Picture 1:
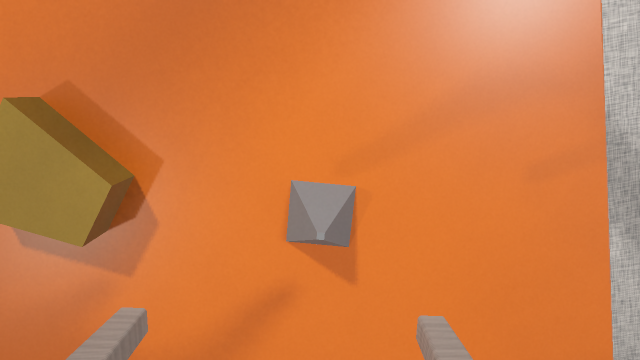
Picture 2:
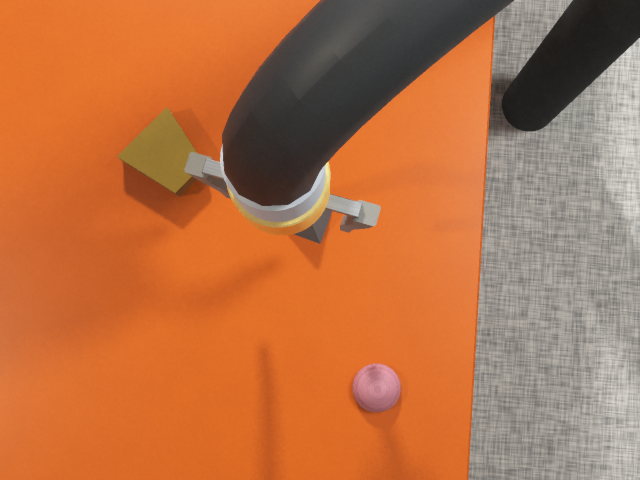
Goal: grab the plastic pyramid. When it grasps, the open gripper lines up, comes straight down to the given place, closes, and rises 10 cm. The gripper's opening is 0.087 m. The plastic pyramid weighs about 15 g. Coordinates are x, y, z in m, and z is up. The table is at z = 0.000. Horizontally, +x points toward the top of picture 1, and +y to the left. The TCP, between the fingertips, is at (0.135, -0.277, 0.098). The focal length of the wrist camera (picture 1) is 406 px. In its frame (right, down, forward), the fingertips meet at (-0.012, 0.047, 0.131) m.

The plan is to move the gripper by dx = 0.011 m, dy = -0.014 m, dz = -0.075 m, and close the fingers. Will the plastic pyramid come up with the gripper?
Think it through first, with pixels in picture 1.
Open fingertips: (236, 218) and (410, 223)
Their height above the table: 0.023 m
Way in: clear.
The fingers overlap it by 0.012 m from their tips.
Width at the pads: 0.015 m
Once gripped, the pads press on it about 25° from head-on.
Weight: about 15 g
Center of mass: (320, 219), 0.003 m horizontally from the middle of where it's gripped
The pads can hold that.
Answer: Yes.

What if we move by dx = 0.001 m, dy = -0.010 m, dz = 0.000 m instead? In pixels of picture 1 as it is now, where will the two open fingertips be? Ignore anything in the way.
(177, 316) and (447, 324)
